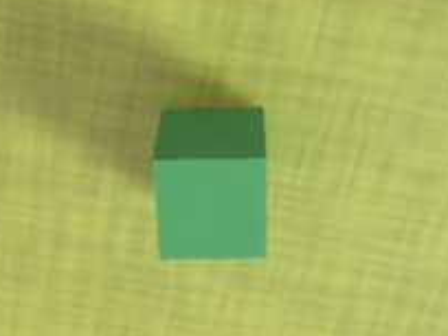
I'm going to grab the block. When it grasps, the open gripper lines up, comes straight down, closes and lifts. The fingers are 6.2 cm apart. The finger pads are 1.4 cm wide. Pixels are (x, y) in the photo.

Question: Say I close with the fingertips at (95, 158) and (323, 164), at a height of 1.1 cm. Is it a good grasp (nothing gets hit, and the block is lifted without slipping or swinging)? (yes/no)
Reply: yes
